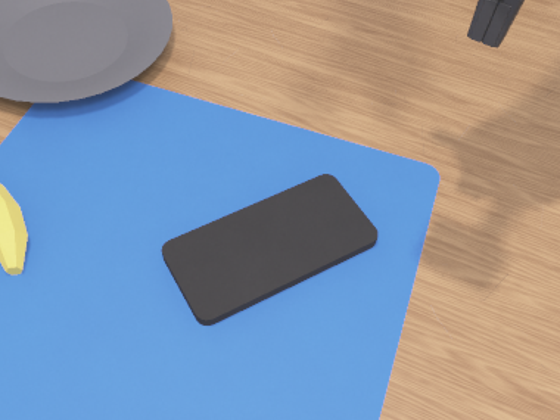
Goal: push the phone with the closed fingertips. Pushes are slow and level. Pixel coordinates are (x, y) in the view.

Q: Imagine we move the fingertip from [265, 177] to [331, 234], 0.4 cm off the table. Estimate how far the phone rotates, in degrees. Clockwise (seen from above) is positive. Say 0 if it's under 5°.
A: 37
